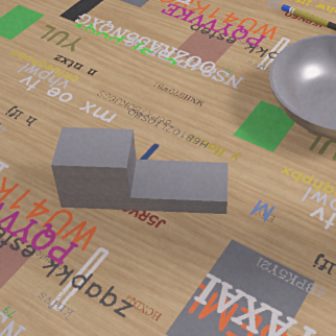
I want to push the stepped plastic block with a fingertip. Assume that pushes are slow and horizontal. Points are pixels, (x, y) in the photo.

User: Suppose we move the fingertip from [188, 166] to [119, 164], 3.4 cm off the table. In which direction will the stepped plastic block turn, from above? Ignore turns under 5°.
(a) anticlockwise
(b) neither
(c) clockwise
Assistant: b
